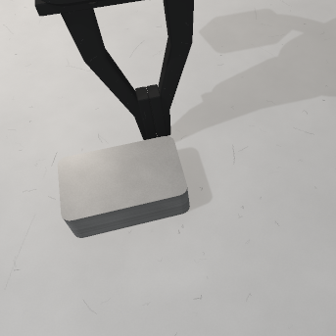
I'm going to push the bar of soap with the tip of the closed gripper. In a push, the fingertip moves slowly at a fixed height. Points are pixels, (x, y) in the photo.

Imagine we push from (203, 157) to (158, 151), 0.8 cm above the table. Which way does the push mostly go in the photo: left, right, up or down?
left

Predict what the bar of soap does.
It slides, and turns counterclockwise by about 20° (seen from above).
